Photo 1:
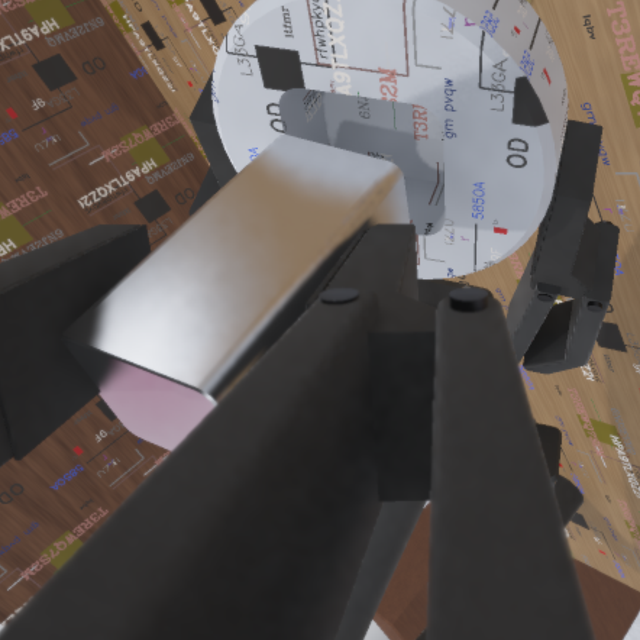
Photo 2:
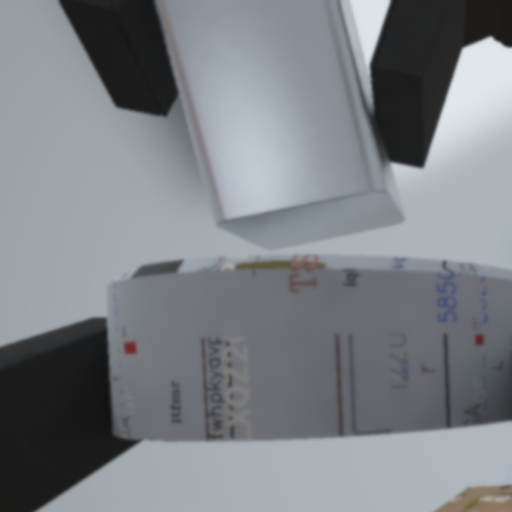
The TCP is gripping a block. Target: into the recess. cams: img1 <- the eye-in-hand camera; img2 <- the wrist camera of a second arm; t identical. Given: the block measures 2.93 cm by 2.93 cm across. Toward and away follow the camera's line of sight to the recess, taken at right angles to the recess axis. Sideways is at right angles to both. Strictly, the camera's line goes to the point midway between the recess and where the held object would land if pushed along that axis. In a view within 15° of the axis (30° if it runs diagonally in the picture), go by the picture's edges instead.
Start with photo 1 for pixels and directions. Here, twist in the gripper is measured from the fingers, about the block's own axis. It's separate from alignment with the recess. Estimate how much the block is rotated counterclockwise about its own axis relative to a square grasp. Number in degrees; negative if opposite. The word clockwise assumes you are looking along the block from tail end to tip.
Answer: 0.3
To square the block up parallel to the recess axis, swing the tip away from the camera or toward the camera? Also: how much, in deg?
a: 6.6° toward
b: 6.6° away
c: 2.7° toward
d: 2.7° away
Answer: b
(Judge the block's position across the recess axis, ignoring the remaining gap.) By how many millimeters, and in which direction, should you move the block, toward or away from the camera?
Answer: 1.3 mm toward the camera
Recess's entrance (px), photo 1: (366, 167)
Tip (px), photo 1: (349, 203)
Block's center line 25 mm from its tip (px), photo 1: (280, 283)
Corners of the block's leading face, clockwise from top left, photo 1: (275, 130), (403, 163), (417, 270), (305, 236)
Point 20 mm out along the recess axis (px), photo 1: (334, 225)
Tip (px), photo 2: (321, 223)
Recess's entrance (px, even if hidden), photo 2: (326, 283)
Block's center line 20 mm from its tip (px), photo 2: (293, 118)
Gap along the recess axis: 11.1 mm
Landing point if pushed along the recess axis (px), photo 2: (323, 282)
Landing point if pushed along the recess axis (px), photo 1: (366, 172)
